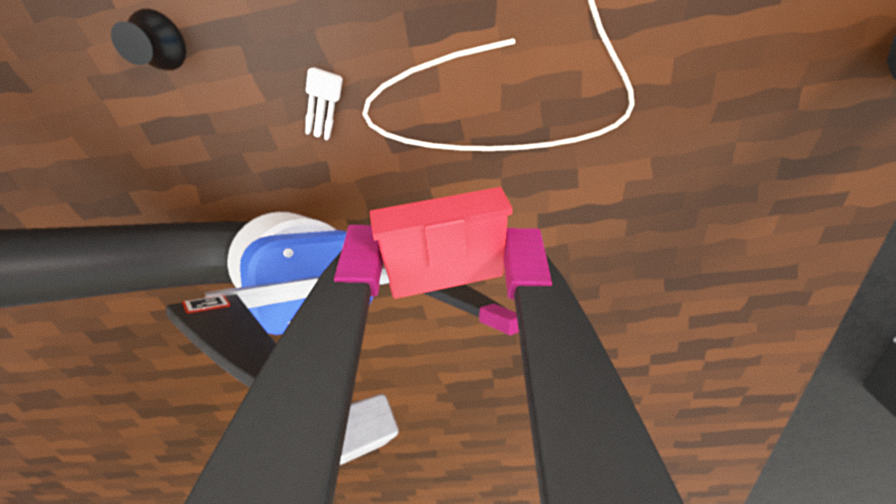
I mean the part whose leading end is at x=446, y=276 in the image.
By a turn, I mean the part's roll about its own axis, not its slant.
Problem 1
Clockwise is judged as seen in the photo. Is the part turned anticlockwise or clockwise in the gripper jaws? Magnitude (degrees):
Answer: Anticlockwise, 13°
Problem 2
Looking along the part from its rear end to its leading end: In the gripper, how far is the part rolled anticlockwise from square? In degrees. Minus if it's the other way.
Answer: 13
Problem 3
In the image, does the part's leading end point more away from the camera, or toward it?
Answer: Away
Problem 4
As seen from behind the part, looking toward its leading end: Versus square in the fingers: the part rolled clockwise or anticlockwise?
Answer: Anticlockwise
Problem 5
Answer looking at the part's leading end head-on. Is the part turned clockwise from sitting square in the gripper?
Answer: Yes
